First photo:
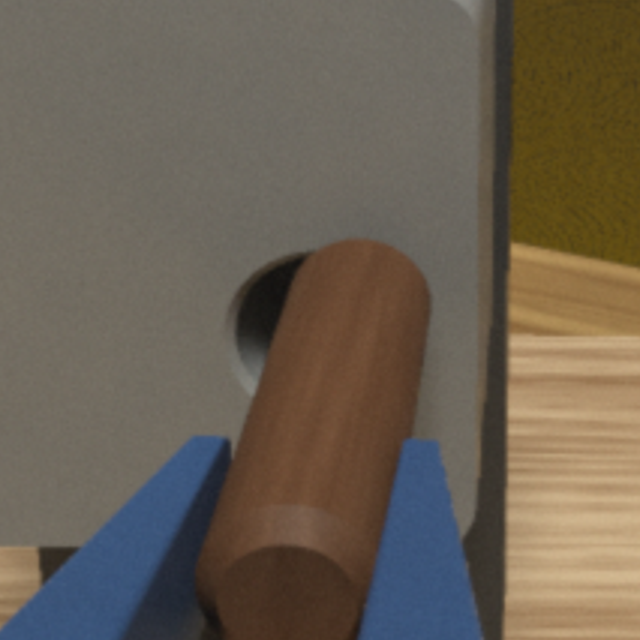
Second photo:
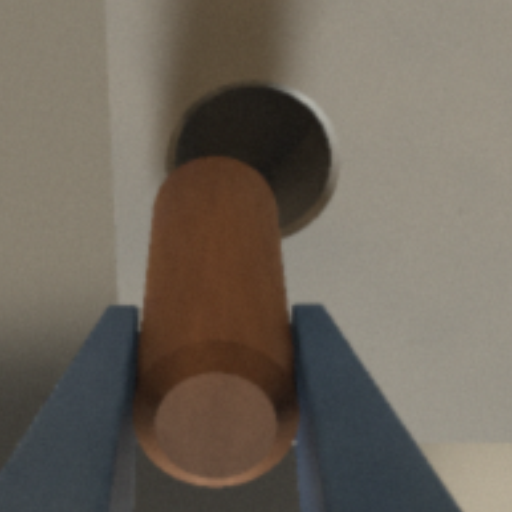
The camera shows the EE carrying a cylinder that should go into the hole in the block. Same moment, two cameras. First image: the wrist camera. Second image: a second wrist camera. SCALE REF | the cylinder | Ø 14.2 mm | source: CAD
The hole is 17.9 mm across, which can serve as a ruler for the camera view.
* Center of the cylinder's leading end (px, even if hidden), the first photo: [362, 294]
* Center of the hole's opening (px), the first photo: [321, 339]
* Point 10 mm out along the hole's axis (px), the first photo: [307, 386]
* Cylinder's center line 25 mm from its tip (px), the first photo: [331, 422]
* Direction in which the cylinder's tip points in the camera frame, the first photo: [-0.02, -0.35, 0.94]
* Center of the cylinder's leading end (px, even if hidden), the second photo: [214, 209]
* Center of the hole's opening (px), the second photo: [253, 164]
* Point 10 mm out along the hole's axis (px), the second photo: [255, 198]
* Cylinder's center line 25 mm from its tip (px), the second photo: [215, 300]
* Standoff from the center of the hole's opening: 0.3 mm
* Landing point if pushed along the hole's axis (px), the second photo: [214, 208]
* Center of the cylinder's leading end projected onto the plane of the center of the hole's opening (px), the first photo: [363, 293]
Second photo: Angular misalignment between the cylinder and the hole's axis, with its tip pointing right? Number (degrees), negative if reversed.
0
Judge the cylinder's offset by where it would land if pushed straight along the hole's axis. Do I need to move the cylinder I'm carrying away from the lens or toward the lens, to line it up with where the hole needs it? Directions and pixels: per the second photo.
I need to move it toward the lens.
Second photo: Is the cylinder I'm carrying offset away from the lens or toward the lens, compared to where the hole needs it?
It's offset away from the lens.
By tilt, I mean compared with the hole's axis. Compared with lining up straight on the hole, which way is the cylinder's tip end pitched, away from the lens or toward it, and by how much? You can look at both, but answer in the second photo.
Away from the lens, 2°
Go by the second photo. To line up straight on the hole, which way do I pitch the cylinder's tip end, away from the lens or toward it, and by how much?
Toward the lens, 2°
